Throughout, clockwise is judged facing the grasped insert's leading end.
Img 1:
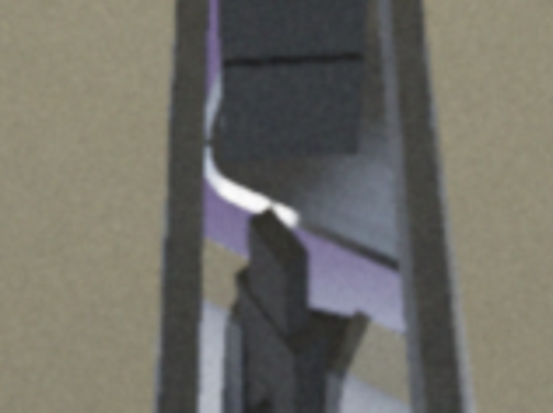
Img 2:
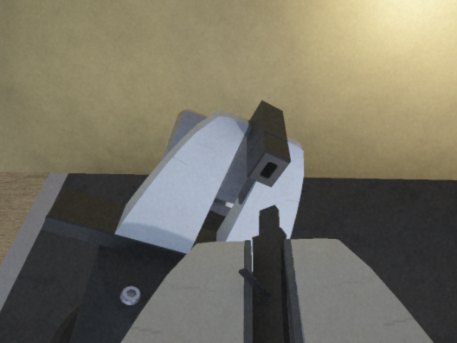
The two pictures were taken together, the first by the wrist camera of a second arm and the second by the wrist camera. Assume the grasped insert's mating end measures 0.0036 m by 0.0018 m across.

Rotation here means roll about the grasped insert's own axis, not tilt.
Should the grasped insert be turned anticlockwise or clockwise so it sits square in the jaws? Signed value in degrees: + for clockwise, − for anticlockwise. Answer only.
-28
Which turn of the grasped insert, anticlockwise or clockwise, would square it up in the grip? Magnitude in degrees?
28° anticlockwise
